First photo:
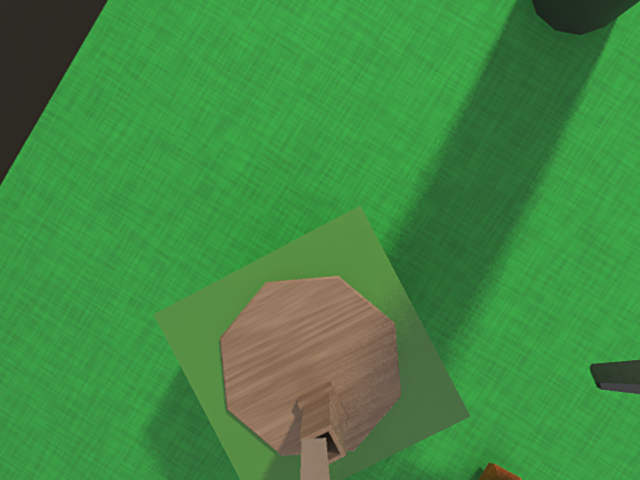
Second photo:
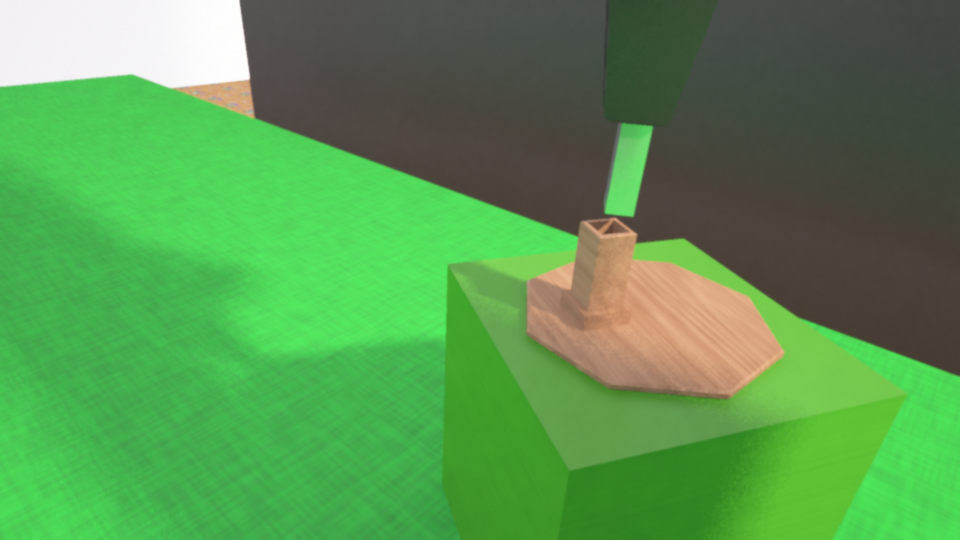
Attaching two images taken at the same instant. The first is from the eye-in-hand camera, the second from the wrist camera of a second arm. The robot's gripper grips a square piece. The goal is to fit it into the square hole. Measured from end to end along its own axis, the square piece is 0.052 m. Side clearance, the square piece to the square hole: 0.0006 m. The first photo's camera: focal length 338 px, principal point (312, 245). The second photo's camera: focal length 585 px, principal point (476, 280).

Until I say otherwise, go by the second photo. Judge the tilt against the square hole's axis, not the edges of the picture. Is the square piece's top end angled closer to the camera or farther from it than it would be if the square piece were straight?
It's angled closer to the camera.
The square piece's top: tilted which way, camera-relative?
Toward the camera.
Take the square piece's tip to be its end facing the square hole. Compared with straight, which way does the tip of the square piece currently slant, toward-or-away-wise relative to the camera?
Away from the camera
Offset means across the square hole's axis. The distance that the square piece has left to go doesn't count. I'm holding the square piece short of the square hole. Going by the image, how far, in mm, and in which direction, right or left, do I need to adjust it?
1.9 mm, left
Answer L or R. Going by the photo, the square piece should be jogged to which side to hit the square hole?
L
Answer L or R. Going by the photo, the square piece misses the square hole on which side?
R
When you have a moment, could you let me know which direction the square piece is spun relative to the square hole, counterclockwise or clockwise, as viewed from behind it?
Clockwise
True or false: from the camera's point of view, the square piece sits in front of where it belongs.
False
